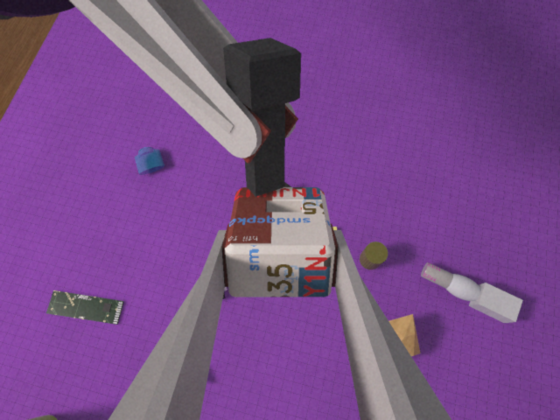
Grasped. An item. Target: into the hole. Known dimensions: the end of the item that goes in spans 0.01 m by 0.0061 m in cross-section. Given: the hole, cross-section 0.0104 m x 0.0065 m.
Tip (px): (265, 187)
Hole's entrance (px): (284, 205)
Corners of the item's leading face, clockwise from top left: (246, 187), (274, 177), (284, 187), (255, 196)
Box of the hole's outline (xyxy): [266, 199, 303, 211]
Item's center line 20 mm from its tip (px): (263, 126)
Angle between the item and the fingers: 59.3°
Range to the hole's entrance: 11.3 cm
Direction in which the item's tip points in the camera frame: [0.00, 0.80, 0.60]
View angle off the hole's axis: 58.7°
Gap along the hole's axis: 1.2 mm
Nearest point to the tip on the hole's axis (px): (284, 201)
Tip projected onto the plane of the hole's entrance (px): (265, 190)
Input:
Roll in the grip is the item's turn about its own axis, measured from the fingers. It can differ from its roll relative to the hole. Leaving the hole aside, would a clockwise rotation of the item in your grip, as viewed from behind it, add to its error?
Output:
Yes
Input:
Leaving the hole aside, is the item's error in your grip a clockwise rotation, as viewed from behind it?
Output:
Yes
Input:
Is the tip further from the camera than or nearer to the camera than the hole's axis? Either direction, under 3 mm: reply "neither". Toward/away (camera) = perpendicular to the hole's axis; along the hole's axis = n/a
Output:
Further
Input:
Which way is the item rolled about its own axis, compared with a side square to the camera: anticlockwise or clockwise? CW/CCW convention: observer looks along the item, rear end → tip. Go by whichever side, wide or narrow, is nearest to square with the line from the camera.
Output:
Anticlockwise
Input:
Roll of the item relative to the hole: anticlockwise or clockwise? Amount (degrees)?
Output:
31.0° anticlockwise
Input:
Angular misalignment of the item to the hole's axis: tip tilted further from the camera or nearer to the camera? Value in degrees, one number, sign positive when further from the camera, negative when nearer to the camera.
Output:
5.2
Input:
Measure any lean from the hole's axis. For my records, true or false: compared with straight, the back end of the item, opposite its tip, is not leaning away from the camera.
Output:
True
